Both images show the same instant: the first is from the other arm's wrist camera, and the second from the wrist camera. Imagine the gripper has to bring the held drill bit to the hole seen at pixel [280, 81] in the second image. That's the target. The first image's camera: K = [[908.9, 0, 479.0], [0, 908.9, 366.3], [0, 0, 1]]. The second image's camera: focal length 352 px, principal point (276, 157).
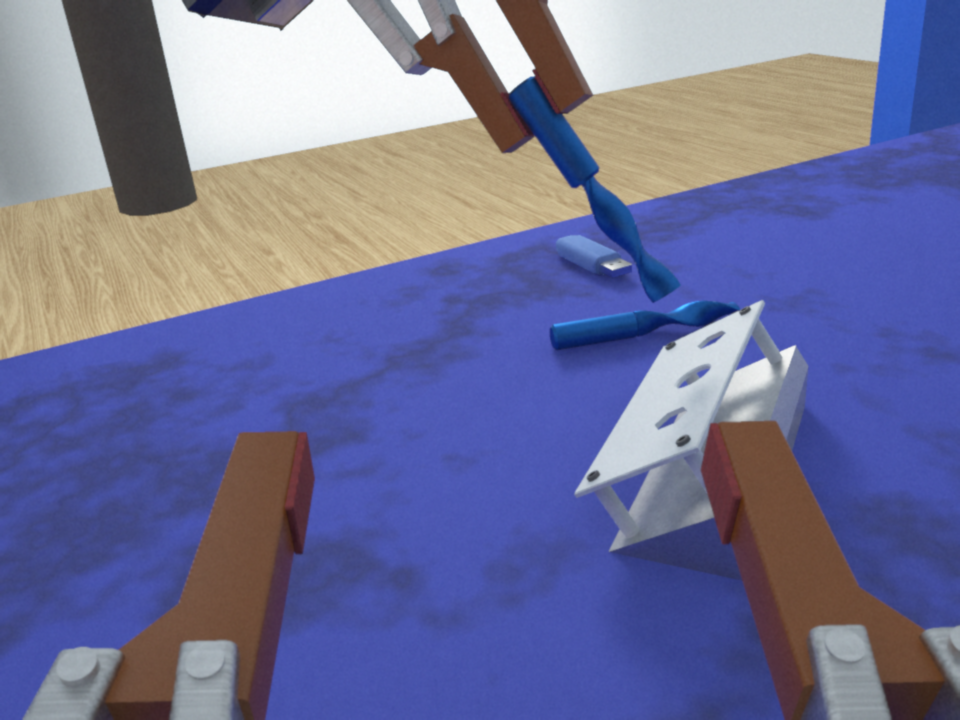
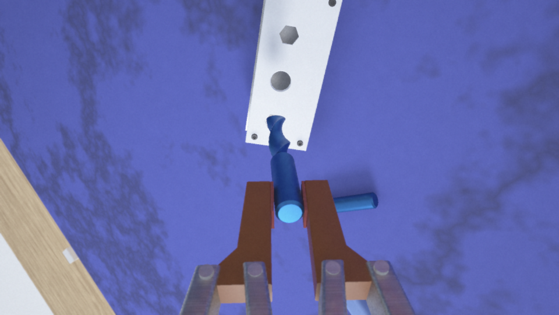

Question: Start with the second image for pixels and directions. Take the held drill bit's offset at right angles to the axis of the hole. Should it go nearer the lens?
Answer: Yes
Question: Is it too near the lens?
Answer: No
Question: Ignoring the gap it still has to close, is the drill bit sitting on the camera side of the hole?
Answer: No
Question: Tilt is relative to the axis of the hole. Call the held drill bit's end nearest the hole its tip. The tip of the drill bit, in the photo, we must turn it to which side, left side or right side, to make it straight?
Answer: right
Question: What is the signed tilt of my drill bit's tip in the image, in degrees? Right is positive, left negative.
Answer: -2.4°
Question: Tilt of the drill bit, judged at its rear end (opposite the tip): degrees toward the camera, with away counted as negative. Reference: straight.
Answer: -2.0°
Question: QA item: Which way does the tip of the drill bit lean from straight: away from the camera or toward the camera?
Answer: The tip leans 2.0° toward the camera.
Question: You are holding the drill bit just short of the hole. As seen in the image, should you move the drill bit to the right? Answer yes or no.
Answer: Yes
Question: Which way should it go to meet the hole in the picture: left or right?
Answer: Right
